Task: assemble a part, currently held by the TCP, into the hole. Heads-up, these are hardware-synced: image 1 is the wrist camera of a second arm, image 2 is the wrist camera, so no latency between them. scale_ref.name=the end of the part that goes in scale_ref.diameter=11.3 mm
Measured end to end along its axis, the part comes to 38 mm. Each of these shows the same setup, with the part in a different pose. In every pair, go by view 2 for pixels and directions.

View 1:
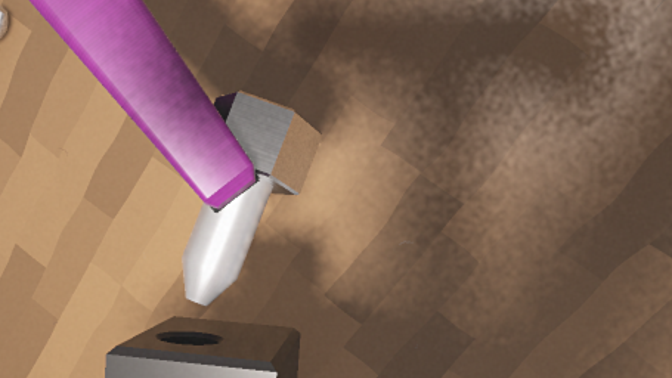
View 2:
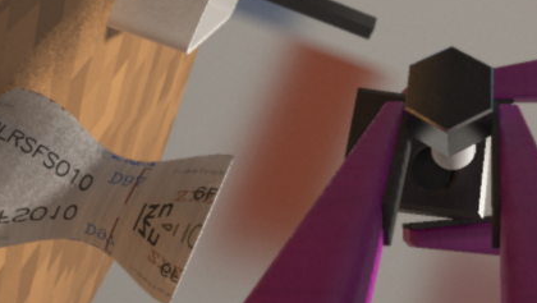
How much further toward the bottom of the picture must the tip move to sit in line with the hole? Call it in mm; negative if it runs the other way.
1.5
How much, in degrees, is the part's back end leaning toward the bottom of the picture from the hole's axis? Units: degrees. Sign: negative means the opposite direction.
-17
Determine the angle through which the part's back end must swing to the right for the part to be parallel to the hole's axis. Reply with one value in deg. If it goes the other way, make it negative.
8
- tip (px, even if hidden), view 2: (453, 159)
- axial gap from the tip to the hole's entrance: 7.8 mm

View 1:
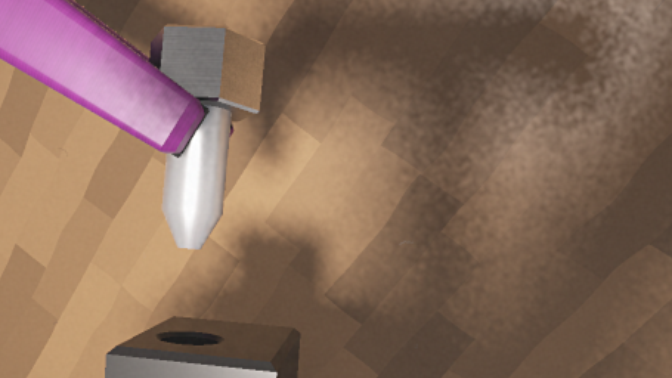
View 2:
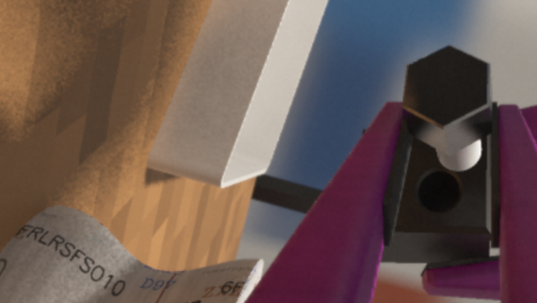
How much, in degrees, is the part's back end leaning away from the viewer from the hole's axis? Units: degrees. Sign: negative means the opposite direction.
1
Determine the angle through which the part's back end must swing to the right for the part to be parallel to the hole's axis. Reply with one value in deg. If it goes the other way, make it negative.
4
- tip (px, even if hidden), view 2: (461, 161)
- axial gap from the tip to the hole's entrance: 18.0 mm

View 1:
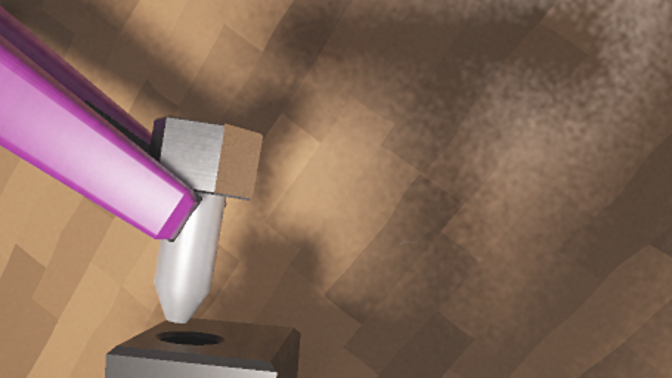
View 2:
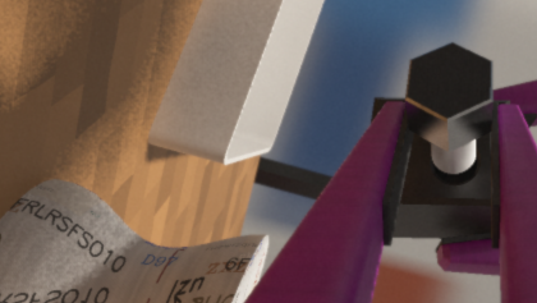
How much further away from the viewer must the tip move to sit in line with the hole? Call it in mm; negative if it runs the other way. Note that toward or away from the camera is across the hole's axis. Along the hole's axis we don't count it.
2.9
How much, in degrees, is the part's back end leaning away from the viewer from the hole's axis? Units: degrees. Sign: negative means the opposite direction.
6
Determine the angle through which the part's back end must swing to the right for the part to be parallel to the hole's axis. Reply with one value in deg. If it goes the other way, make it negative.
0
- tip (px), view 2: (454, 166)
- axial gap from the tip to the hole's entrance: 3.2 mm
